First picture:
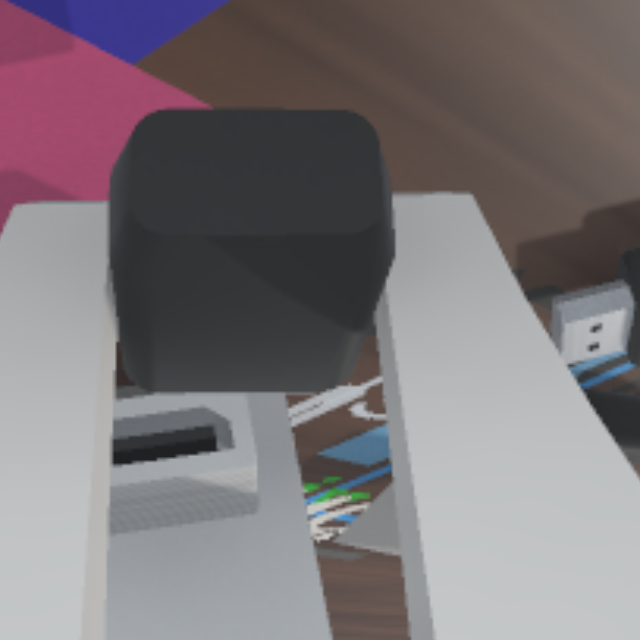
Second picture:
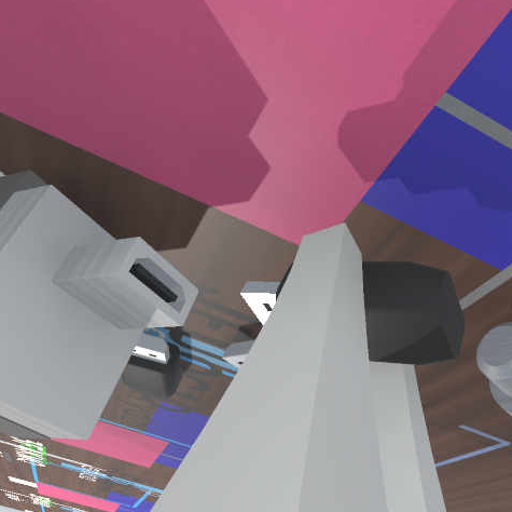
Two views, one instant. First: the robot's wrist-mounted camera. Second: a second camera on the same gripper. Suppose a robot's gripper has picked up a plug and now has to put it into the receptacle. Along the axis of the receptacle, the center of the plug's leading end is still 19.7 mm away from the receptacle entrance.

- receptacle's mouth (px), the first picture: (158,436)
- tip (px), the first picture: (234,369)
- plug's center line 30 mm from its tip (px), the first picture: (250,221)
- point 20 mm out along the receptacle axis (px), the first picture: (141,358)
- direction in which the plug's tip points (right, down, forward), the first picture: [-0.10, 0.48, 0.87]
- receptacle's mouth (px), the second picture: (161,283)
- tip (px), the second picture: (262,308)
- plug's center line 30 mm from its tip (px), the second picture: (410,314)
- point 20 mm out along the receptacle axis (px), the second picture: (244,275)
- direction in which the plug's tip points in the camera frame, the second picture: [-0.92, 0.01, 0.40]
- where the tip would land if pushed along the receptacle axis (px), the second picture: (181,313)
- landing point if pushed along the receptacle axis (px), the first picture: (238,445)
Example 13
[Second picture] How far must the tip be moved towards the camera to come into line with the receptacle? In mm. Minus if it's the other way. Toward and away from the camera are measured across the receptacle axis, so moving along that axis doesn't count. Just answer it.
5
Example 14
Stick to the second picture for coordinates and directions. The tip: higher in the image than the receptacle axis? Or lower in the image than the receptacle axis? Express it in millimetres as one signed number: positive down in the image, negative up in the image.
6
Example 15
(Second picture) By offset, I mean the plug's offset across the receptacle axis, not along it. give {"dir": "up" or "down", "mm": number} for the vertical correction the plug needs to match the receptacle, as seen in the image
{"dir": "up", "mm": 6}
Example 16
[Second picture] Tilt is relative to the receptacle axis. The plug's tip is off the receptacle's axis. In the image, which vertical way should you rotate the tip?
Down
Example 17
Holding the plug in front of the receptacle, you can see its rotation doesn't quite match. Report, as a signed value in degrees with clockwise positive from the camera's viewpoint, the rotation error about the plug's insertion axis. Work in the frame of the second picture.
+8 degrees
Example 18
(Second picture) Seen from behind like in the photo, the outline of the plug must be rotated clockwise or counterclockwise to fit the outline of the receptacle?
counterclockwise
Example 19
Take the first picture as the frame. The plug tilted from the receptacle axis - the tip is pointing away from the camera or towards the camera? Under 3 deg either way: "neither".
away
